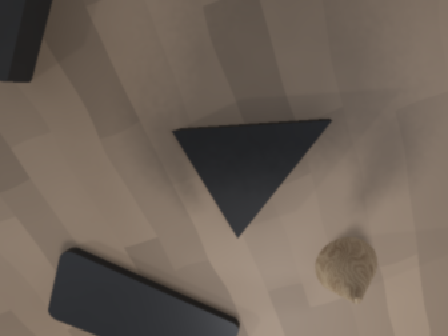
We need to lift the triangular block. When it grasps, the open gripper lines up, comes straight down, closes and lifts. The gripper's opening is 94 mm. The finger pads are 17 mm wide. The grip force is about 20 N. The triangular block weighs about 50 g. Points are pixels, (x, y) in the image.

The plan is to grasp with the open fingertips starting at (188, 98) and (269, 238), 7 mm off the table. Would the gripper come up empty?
No
